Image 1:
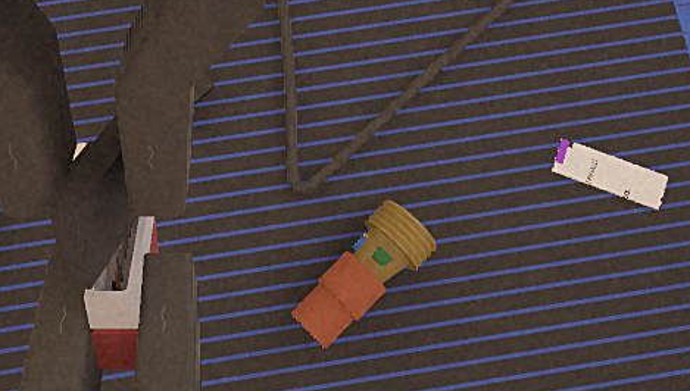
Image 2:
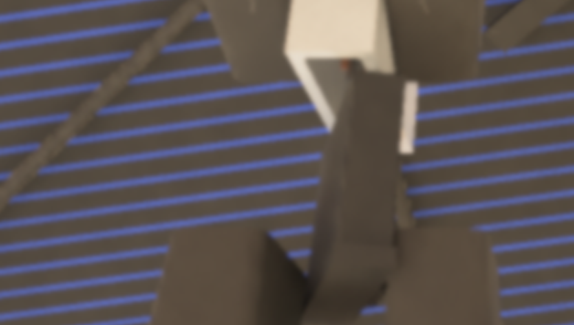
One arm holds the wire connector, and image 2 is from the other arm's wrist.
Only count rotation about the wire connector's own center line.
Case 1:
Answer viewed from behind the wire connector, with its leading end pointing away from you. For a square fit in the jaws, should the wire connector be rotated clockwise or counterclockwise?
Counterclockwise
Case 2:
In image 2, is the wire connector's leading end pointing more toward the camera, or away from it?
Away
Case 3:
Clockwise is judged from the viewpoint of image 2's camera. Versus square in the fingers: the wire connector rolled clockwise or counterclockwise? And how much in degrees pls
Clockwise, 19°
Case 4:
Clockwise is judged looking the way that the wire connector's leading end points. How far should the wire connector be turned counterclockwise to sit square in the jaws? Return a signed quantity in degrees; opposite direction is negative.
19
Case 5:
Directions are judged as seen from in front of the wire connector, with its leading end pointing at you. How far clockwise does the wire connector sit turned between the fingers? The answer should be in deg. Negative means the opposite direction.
-19
